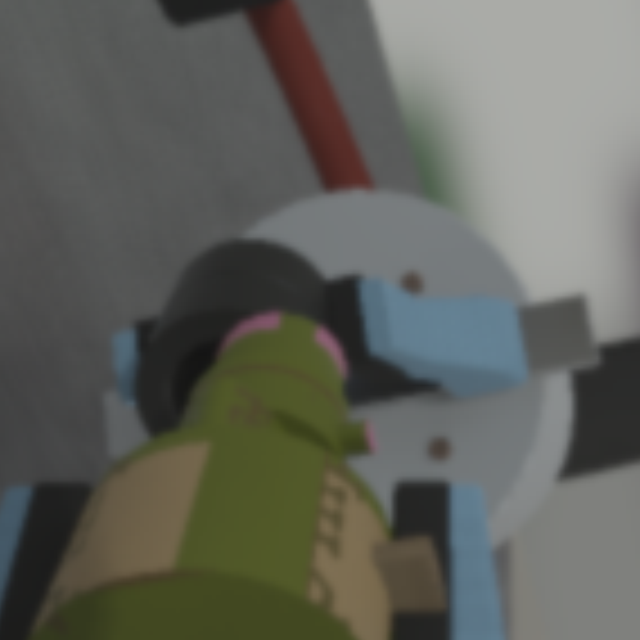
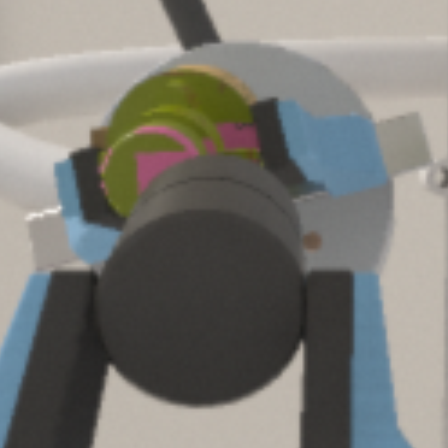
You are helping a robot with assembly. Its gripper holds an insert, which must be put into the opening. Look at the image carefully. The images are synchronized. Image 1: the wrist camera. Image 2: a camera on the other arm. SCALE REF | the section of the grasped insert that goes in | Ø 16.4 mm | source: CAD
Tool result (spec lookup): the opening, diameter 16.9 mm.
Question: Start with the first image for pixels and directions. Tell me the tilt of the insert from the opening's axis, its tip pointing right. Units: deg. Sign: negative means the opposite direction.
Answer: 0

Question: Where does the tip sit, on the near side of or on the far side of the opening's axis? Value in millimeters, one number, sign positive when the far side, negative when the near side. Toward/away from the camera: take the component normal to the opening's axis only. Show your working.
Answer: The first image: tip at [282, 364], opening at [230, 396]
The second image: tip at [150, 177], opening at [215, 236]
Let g be the gap along the axis, d the offset away from the first image's camera, and s the offset to the right in the first image
s ≈ 5.8 mm
In the first image it looks -5.7 mm out along the axis: 0.51 g + 0.86 d - 0.03 s = -5.7
In the second image it looks 8.0 mm out along the axis: 0.34 g - 0.69 d - 0.63 s = 8.0
Solving: g = 9.6 mm, d = -12.1 mm
So: -12.1

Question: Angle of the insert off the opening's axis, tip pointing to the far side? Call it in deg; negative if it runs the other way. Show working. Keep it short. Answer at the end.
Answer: If it were straight, the insert would be seen about 28° from end-on
It's seen about 34° from end-on
Its rear end leans 34 - 28 = 6° to the far side, so its tip points to the near side
So: -6

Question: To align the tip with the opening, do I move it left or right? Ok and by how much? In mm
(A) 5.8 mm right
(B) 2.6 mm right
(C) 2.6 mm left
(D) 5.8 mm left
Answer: D
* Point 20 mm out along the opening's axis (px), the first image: [207, 474]
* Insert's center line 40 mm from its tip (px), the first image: [230, 590]
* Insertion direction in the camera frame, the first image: [-0.05, -0.39, 0.92]
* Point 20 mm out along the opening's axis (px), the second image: [222, 198]
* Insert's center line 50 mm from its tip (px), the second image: [195, 135]
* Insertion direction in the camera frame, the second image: [0.10, 0.19, -0.98]
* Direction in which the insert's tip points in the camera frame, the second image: [0.04, 0.10, -0.99]
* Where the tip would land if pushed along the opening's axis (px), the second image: [142, 194]
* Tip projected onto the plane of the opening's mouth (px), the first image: [289, 332]

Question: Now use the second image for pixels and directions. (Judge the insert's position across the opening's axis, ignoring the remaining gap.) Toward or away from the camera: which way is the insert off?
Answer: Toward the camera

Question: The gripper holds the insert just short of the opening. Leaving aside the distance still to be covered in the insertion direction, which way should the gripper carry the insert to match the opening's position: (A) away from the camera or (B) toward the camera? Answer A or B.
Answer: A

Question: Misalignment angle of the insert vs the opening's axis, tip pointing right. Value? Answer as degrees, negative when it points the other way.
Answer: -5
